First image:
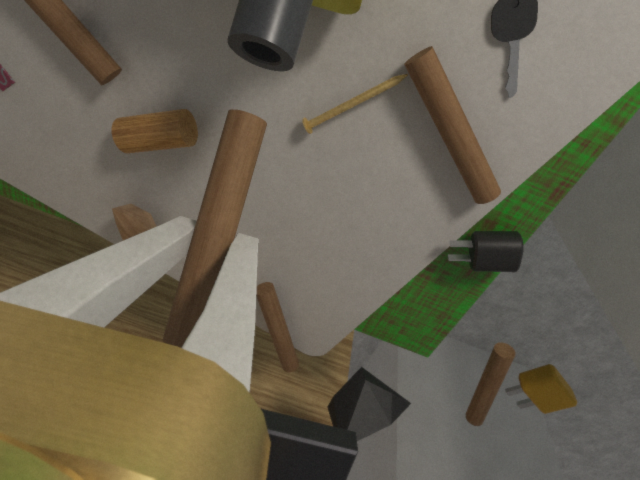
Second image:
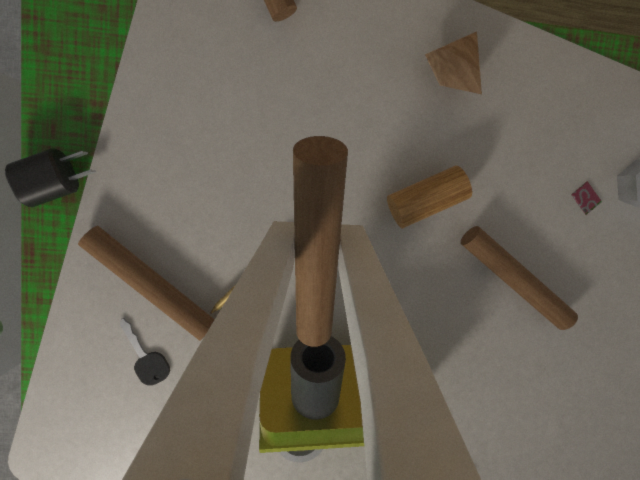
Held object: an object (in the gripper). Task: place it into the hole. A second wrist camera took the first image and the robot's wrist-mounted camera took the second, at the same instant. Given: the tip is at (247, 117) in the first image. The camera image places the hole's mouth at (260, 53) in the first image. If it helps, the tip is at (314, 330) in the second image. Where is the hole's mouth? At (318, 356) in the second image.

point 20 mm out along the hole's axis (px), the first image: (248, 96)
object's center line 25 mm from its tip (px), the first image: (232, 171)
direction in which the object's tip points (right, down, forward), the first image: [0.27, -0.96, 0.01]
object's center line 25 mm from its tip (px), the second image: (315, 300)
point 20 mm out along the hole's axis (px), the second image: (319, 336)
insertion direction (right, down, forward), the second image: [-0.03, 0.72, 0.69]
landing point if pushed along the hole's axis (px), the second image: (312, 361)
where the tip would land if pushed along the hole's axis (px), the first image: (267, 52)

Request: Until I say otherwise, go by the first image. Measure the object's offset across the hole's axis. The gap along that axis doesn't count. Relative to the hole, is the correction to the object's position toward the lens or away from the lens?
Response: Away from the lens

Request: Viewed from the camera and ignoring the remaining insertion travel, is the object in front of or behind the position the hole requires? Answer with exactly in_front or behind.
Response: in_front

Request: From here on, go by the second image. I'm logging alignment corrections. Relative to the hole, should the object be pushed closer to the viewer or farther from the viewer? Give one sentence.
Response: It should be pushed farther from the viewer.

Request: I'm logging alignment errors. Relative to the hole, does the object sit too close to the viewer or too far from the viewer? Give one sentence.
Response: It sits too close to the viewer.
